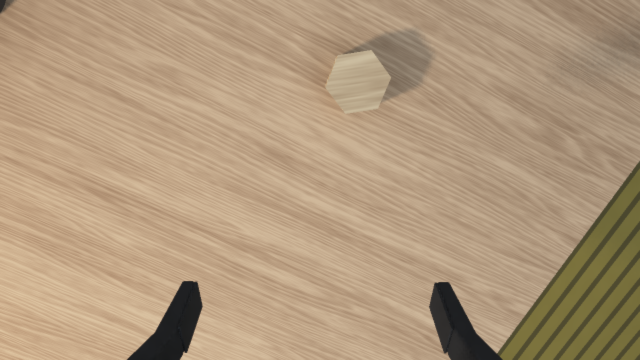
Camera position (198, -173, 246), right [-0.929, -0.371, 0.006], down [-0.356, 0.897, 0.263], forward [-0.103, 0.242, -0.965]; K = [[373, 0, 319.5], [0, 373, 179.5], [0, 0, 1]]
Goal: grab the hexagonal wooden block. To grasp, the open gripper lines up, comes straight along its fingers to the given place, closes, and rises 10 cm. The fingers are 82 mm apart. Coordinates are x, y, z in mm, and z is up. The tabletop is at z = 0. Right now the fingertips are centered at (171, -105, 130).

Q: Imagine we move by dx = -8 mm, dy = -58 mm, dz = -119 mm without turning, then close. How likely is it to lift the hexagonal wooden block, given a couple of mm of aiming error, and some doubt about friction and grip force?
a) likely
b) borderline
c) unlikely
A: c
